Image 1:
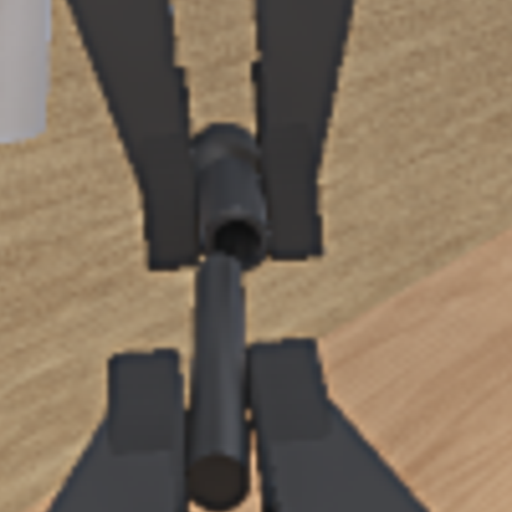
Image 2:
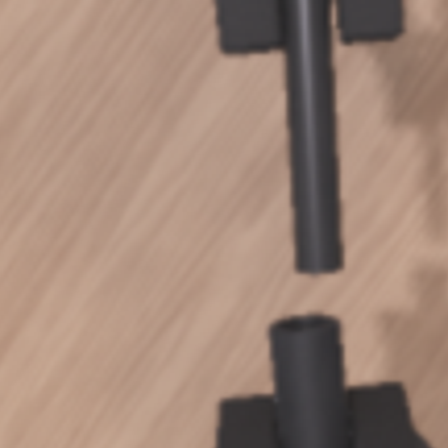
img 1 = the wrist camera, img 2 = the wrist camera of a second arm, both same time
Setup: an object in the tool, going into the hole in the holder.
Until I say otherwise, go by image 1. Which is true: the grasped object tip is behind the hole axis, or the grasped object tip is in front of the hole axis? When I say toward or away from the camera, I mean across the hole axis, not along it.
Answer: behind

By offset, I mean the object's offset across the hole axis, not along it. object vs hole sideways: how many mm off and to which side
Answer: 3.0 mm, left

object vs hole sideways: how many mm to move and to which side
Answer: 3.0 mm, right

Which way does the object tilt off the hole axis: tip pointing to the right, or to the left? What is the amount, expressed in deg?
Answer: right, 2.4°

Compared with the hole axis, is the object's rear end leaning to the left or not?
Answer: yes
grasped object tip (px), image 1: (219, 276)
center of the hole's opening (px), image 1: (236, 242)
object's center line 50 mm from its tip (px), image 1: (218, 456)
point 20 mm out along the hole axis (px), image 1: (244, 296)
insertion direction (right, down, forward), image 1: [0.00, -0.26, 0.97]
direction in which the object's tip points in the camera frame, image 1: [0.05, -0.26, 0.96]
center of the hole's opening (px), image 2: (304, 322)
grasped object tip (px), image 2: (319, 269)
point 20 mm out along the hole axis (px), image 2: (290, 178)
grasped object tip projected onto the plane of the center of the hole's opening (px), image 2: (324, 316)
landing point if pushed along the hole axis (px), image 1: (217, 259)
